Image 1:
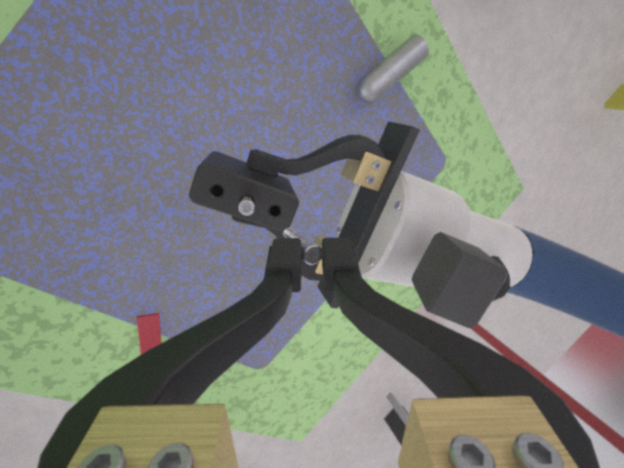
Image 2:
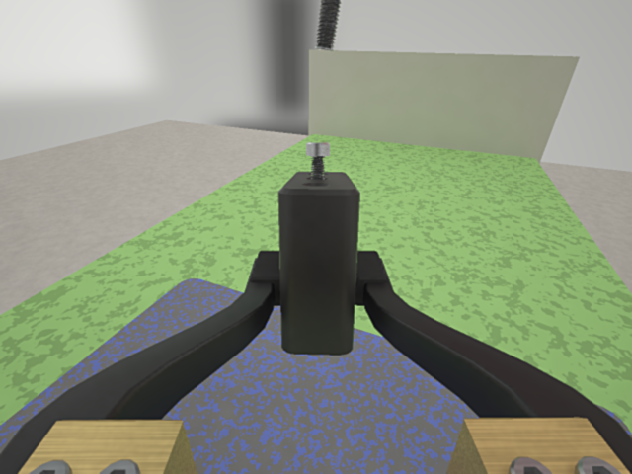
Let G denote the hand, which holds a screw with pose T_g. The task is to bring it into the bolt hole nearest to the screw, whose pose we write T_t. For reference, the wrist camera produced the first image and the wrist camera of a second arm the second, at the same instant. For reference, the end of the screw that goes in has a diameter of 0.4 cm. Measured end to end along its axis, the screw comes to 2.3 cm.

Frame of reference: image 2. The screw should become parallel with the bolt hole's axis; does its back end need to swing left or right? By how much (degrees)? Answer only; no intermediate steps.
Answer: Left, 7.8°

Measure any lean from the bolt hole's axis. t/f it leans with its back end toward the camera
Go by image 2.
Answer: true

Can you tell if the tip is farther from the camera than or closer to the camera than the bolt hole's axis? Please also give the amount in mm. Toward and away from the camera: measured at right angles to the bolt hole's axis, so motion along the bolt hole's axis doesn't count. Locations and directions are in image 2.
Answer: Closer, 2.6 mm

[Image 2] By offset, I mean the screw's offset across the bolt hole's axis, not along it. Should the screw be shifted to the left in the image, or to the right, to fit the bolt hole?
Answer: It should be shifted to the left.
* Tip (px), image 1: (288, 233)
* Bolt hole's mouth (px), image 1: (275, 211)
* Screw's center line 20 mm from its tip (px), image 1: (310, 252)
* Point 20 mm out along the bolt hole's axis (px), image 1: (278, 227)
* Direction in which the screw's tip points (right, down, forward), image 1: [-0.39, -0.28, 0.87]
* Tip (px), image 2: (324, 50)
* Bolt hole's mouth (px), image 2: (316, 184)
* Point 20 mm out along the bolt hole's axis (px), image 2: (317, 89)
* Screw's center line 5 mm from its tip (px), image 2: (328, 20)
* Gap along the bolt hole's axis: 26.7 mm
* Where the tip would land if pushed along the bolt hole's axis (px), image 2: (322, 185)
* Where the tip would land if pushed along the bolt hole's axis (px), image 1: (282, 211)

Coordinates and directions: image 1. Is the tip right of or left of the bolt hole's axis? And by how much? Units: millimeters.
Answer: Right, 2.9 mm
